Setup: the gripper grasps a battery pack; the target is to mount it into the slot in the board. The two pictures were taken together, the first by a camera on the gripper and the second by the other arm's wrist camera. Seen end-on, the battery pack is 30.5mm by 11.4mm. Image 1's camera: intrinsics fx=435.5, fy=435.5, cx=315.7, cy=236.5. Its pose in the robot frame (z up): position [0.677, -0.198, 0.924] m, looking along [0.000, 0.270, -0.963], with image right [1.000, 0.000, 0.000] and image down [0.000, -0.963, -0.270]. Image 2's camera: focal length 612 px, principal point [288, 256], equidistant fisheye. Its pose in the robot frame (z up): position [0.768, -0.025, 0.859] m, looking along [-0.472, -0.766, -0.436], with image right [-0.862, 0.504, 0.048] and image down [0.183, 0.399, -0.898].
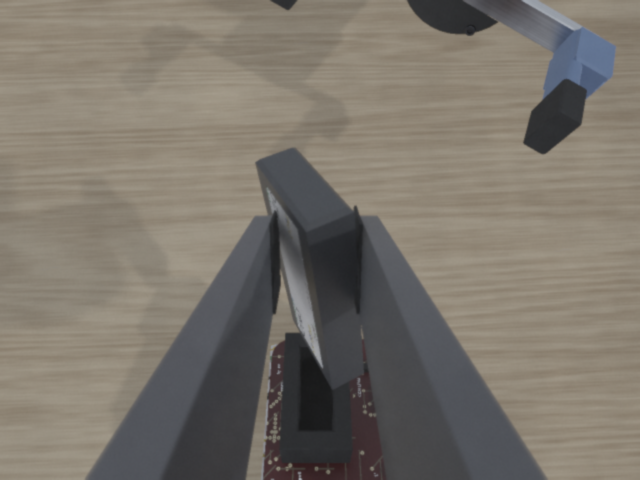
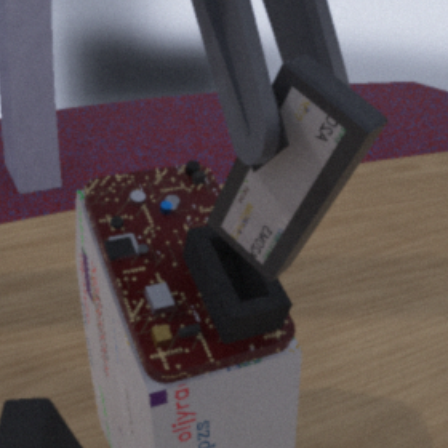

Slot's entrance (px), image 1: [316, 385]
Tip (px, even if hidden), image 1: [326, 347]
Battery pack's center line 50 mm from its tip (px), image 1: [310, 244]
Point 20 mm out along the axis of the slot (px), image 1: [316, 361]
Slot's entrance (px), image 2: [239, 264]
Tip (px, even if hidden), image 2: [247, 246]
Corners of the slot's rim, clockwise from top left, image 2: [209, 237], [237, 231], [270, 294], [241, 301]
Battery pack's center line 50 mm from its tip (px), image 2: [306, 142]
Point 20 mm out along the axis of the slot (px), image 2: [250, 228]
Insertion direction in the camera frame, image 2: [-0.26, 0.64, 0.72]
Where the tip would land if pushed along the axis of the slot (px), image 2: [236, 279]
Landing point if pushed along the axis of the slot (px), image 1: [325, 369]
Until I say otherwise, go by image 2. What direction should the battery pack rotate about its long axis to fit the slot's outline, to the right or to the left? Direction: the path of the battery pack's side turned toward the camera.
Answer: Left
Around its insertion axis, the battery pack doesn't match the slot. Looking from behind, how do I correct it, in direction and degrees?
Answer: Clockwise by 27°
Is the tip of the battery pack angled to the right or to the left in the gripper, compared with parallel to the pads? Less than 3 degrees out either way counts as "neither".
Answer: Left
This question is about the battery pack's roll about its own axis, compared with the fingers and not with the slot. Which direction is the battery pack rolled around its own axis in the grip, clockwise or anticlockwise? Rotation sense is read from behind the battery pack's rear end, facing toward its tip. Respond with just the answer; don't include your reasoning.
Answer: Anticlockwise
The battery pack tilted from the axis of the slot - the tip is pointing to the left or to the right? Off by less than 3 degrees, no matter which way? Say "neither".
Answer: Left
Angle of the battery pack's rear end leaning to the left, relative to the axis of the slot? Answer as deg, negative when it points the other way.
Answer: -8
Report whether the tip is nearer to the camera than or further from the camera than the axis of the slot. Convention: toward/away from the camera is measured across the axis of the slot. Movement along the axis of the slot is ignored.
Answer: Nearer
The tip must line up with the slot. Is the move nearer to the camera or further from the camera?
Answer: Further
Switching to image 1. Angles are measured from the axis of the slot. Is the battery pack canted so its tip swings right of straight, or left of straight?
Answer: Right
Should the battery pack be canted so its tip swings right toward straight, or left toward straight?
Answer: Left
